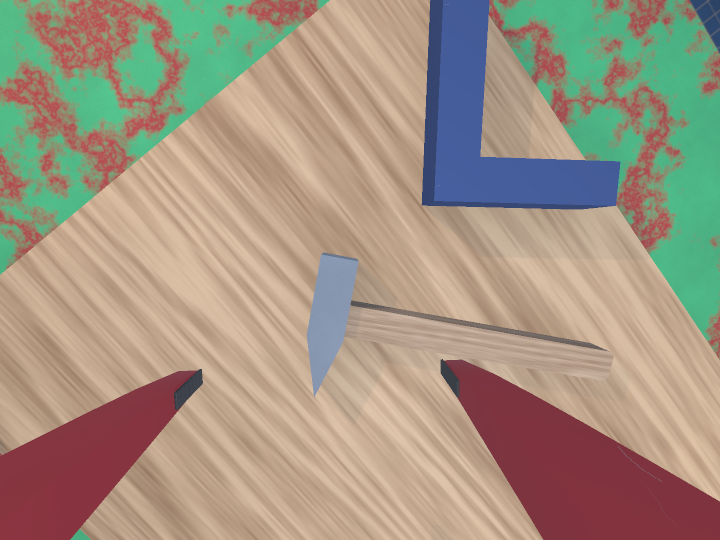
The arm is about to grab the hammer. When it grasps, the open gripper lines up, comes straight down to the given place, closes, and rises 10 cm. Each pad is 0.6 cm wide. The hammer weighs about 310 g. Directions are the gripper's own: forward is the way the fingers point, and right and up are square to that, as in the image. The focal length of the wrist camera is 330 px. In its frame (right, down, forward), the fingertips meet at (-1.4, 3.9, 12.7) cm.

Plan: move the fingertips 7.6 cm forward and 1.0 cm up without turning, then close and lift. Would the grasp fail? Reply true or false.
false

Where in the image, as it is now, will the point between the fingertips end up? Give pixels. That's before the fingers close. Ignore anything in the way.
(330, 304)
